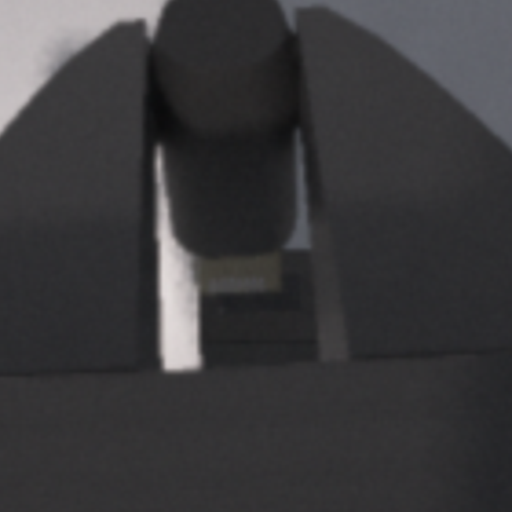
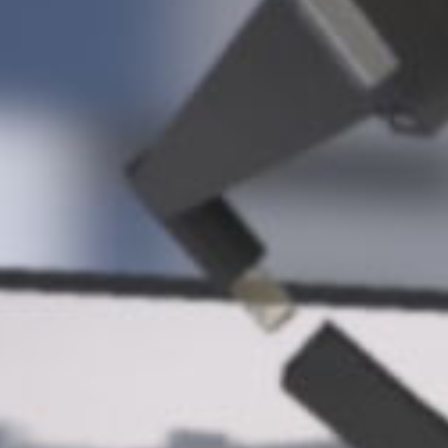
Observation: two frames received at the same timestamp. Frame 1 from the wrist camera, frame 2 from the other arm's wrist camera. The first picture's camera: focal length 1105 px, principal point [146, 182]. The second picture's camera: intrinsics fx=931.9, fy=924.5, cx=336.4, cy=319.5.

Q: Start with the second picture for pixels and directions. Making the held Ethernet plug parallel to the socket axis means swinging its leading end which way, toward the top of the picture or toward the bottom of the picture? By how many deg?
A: up, 9 degrees
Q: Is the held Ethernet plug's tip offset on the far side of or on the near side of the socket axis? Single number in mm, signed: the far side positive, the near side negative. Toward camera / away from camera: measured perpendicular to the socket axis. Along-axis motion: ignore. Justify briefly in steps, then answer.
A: The second picture: leading end at [285, 318], socket at [304, 351]
The first picture: leading end at [236, 273], socket at [260, 293]
Let g be the gap along the axis, d the offset away from the second picture's camera, and s the offset downward in the second picture
s ≈ -3.1 mm
In the second picture it looks 8.3 mm out along the axis: 0.98 g + 0.18 d = 8.3
In the first picture it looks -3.4 mm across the axis (right is positive): 0.98 d - 0.21 s = -3.4
Solving: g = 9.2 mm, d = -4.1 mm
So: -4.1
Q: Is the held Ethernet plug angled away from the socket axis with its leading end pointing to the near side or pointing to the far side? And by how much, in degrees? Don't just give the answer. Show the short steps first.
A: If it were straight, the held Ethernet plug would be seen about 82° from end-on
It's seen about 79° from end-on
Its tail end leans 82 - 79 = 3° to the near side, so its leading end points to the far side
So: far side, 3 degrees
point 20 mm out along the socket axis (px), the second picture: [241, 297]
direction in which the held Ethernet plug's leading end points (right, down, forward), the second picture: [0.63, 0.75, 0.22]
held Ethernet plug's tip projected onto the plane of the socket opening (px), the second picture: [314, 343]
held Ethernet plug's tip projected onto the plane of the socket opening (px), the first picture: [237, 313]
